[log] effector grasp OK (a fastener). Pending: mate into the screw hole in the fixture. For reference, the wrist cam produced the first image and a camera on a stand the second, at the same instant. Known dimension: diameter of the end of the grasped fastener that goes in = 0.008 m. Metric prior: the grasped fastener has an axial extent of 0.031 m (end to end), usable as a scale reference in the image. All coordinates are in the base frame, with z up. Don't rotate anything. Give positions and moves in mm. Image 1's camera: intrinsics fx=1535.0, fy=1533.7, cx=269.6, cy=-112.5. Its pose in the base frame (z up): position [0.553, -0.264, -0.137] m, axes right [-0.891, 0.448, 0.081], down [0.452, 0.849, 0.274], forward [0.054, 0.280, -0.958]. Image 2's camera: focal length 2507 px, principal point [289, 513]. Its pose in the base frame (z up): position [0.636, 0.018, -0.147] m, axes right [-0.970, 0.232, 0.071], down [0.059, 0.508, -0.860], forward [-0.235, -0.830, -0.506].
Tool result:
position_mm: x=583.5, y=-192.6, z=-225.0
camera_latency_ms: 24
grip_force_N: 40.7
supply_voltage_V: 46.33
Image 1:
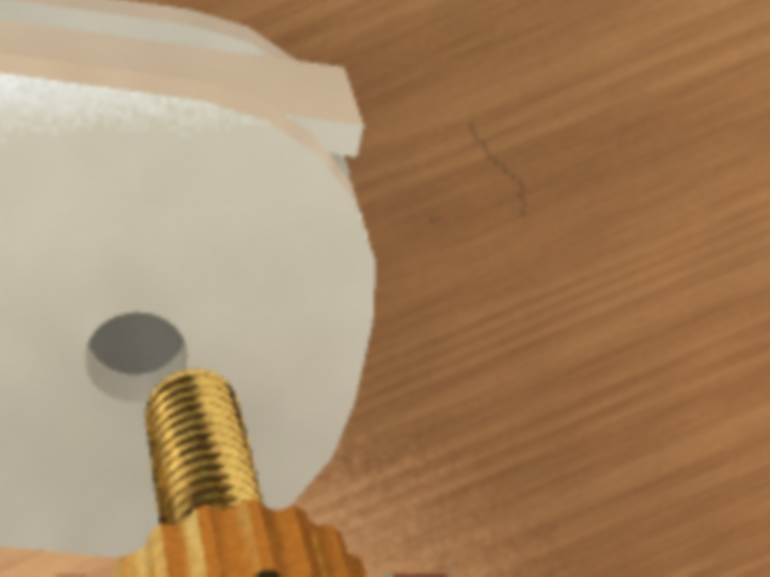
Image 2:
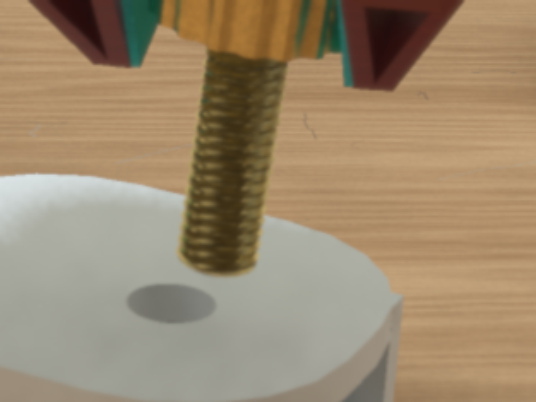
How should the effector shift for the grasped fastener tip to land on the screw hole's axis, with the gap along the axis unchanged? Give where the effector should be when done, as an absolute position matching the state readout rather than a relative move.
x=587.0, y=-195.7, z=-225.0
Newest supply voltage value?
46.33 V
